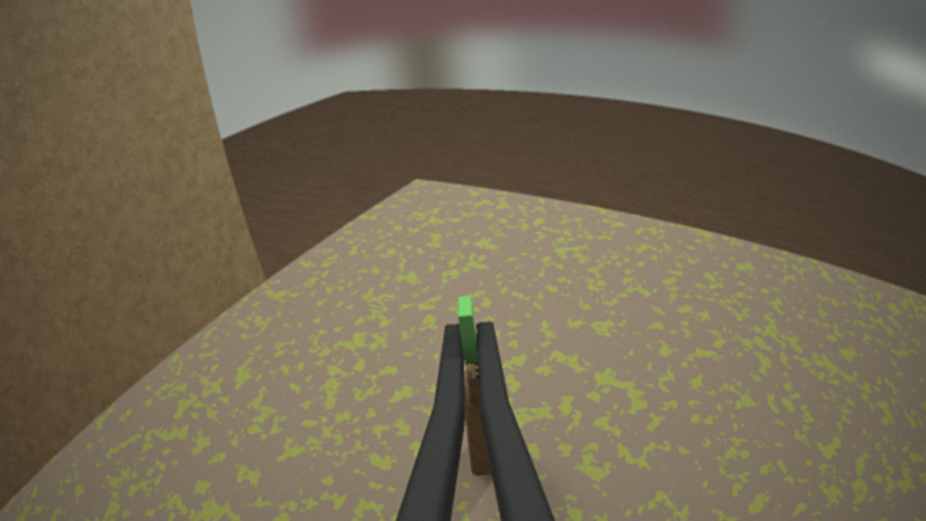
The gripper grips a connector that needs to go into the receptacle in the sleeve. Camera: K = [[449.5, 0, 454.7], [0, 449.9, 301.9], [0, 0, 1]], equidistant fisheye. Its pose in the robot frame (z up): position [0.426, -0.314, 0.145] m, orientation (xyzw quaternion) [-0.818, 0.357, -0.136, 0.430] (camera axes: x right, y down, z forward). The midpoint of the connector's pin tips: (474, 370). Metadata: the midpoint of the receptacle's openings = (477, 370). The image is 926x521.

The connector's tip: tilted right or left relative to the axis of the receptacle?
Right
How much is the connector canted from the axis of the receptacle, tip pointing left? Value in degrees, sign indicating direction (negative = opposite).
-3
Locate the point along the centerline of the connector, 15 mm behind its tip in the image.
(468, 329)
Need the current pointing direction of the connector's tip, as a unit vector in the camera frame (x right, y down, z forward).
[0.13, 0.82, 0.56]
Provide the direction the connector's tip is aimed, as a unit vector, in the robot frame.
[0.01, -0.06, -1.00]
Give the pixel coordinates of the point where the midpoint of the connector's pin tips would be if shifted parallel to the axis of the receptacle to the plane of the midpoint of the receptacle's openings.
(474, 375)
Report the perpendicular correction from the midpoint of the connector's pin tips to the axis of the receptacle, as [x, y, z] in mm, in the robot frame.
[2.1, 0.7, 0.0]
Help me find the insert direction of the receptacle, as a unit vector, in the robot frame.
[0.00, 0.00, -1.00]
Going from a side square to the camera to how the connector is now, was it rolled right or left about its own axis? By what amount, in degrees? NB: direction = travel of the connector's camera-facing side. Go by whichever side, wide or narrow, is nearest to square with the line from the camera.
4 degrees left
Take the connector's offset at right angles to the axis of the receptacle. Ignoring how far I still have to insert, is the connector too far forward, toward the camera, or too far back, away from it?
It's too far forward.
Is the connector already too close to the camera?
Yes
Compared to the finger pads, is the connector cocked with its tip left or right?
Right
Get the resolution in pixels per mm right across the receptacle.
3.5
